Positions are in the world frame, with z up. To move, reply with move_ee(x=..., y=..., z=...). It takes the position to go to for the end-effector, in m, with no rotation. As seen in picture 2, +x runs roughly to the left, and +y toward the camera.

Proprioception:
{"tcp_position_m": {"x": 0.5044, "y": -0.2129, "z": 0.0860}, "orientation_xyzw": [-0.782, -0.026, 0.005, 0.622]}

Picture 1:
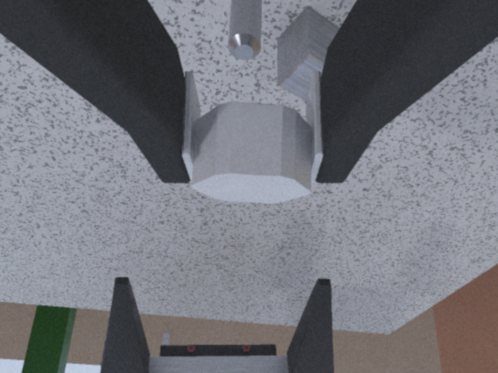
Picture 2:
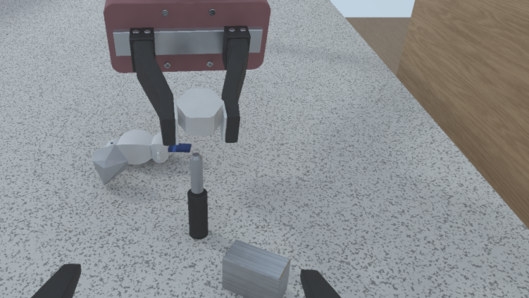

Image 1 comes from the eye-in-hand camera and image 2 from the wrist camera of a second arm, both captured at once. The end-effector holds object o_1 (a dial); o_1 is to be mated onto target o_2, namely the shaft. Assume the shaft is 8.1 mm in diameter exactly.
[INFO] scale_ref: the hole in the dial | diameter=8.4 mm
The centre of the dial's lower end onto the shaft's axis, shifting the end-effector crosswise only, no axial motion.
move_ee(x=0.5073, y=-0.2128, z=0.0860)
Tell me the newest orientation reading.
[-0.782, -0.026, 0.005, 0.622]
